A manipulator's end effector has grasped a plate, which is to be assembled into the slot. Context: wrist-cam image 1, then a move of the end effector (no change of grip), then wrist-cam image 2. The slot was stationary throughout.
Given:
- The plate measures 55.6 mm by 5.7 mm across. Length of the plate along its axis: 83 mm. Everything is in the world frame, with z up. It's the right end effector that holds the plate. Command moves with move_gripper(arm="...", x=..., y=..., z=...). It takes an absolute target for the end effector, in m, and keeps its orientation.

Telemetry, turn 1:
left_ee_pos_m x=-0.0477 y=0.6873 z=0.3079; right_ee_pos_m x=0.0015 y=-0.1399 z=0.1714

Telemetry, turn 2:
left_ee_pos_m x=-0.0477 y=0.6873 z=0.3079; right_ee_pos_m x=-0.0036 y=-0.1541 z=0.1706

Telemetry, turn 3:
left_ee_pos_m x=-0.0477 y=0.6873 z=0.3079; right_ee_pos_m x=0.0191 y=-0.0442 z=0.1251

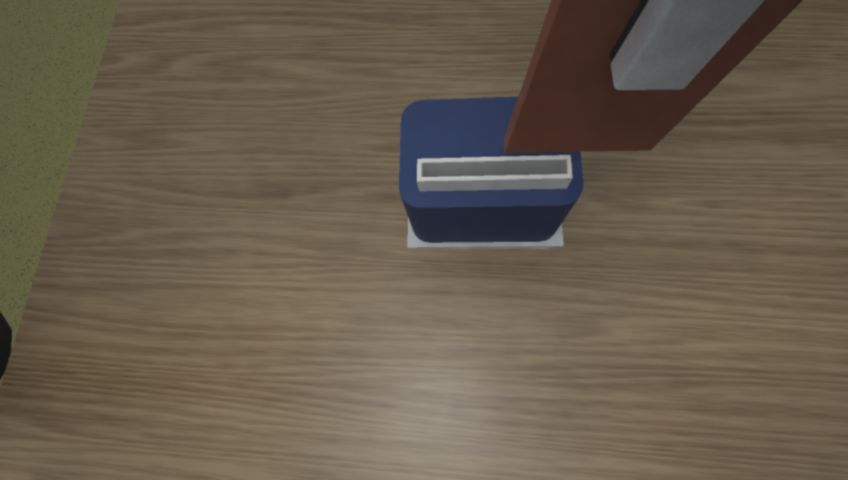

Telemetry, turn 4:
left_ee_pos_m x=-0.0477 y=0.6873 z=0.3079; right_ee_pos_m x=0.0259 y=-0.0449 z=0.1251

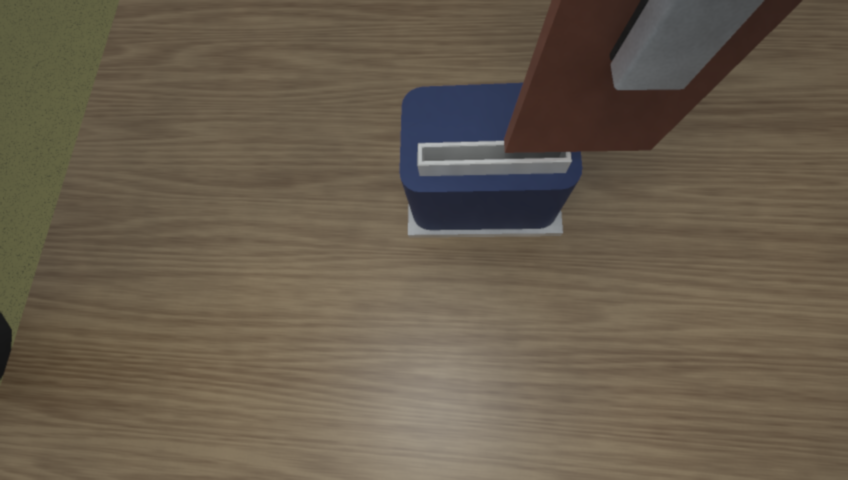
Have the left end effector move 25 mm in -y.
move_gripper(arm="left", x=-0.0477, y=0.6623, z=0.3079)
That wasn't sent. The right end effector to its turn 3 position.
move_gripper(arm="right", x=0.0191, y=-0.0442, z=0.1251)
